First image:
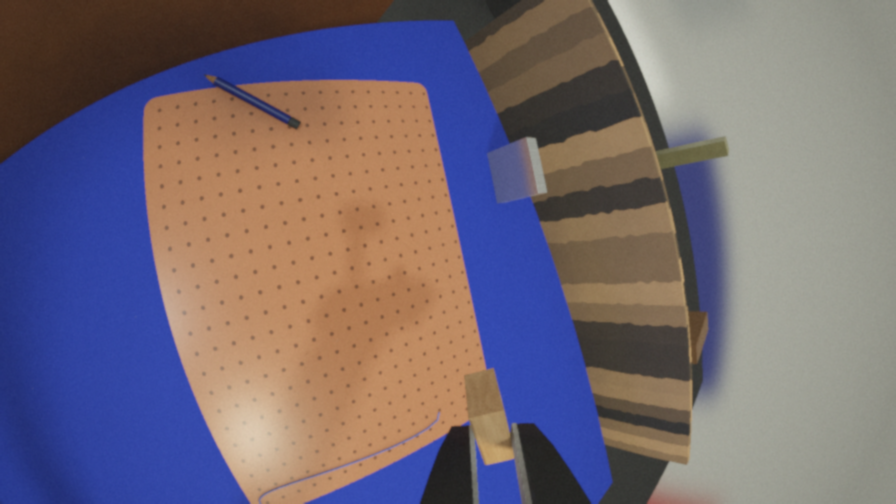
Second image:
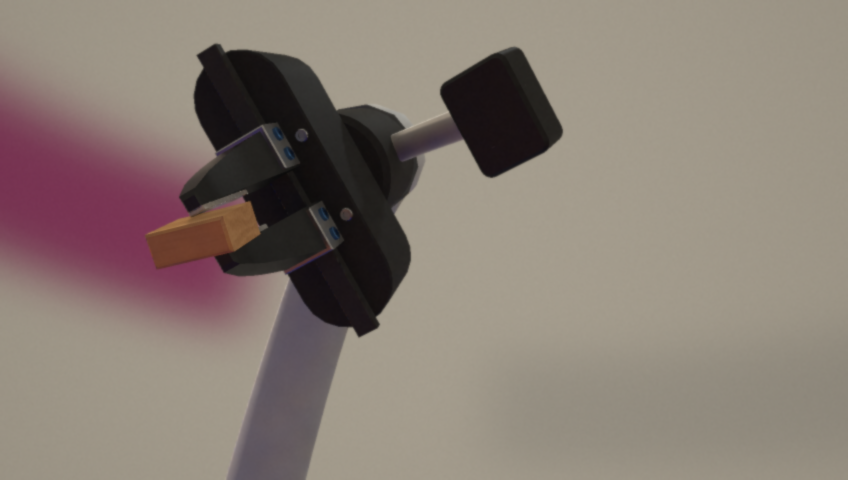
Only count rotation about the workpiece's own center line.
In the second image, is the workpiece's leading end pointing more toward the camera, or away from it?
Toward
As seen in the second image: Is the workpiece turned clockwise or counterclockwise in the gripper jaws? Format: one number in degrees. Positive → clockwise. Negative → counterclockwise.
14.6
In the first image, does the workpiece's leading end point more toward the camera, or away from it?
Away
